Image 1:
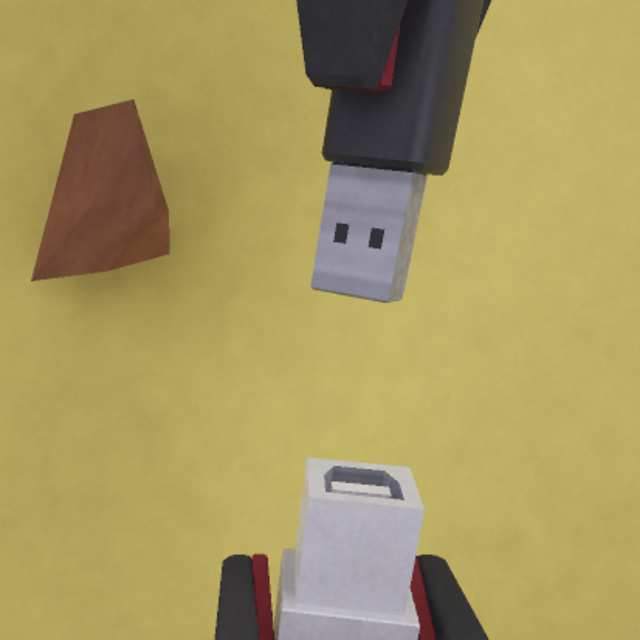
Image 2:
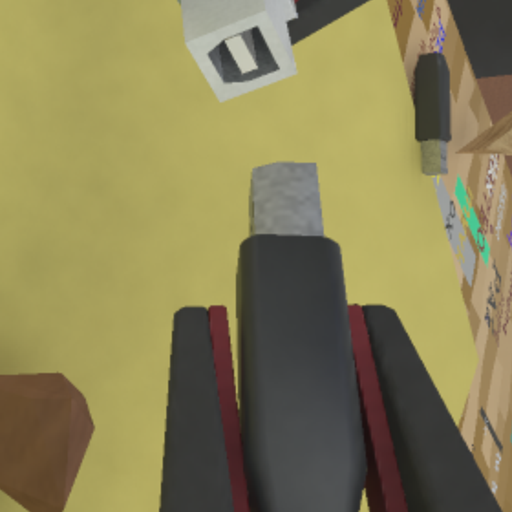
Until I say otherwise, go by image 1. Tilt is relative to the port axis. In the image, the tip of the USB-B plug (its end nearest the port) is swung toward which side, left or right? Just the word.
left

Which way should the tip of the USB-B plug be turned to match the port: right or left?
Right

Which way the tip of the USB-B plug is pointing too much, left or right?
It points too much to the left.

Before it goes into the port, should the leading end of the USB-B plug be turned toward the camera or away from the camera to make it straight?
away

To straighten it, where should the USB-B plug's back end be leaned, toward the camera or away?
It should be leaned toward the camera.

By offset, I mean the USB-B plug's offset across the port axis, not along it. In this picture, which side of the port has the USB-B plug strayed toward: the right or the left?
It has strayed toward the left.

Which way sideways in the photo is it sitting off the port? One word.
left

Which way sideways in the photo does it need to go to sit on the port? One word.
right

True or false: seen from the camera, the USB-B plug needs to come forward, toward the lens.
False

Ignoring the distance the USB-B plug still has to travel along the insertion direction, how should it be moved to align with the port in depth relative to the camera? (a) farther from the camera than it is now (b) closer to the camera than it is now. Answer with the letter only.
a
